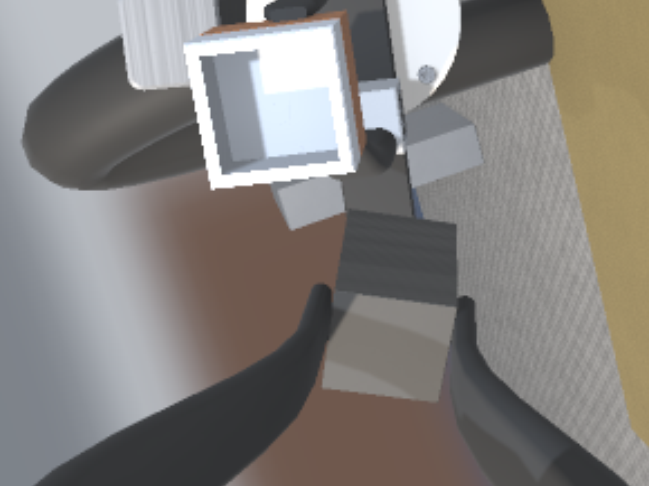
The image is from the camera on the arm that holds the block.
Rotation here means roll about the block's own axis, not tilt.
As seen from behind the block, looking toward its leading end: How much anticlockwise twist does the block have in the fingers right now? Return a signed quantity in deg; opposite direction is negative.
-4.2
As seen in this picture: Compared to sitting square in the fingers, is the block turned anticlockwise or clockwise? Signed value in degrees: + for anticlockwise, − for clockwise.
-4.2
